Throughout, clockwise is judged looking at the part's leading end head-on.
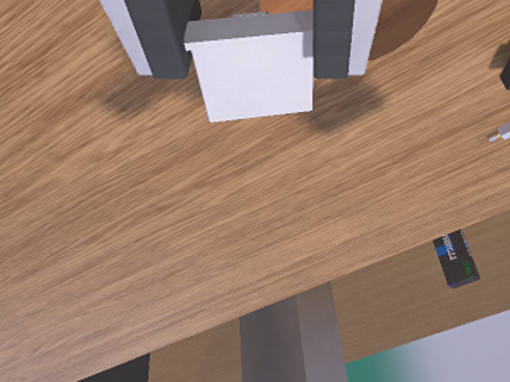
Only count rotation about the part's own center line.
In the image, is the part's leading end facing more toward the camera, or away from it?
Away
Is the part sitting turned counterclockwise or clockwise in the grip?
Clockwise
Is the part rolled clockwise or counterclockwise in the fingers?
Clockwise
